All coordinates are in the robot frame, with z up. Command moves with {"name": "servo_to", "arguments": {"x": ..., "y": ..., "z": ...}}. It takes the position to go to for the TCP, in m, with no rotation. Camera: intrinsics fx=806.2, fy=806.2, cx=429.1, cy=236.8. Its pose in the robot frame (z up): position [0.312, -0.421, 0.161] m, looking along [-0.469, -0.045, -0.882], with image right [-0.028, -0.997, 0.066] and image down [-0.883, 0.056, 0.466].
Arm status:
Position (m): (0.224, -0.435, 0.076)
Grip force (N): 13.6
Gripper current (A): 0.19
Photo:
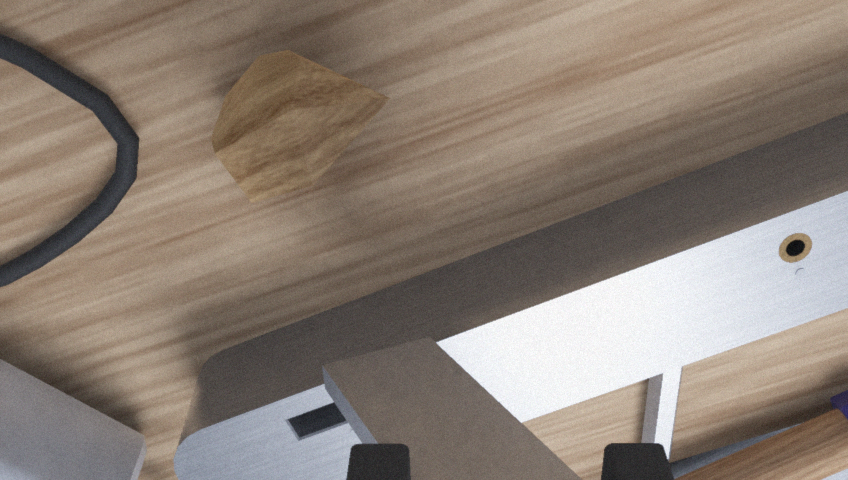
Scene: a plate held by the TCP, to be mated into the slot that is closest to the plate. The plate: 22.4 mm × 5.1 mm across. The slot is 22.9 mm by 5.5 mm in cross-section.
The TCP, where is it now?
(0.224, -0.435, 0.076)
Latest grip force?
13.6 N
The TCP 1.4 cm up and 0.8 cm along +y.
{"name": "servo_to", "arguments": {"x": 0.224, "y": -0.427, "z": 0.090}}
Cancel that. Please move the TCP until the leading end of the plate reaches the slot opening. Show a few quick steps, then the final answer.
Now at (0.224, -0.435, 0.076)
Move by (-0.016, 0.008, -0.004)
x: 0.224 - 0.016 = 0.208
y: -0.435 + 0.008 = -0.427
z: 0.076 - 0.004 = 0.072
Final answer: {"name": "servo_to", "arguments": {"x": 0.208, "y": -0.427, "z": 0.072}}
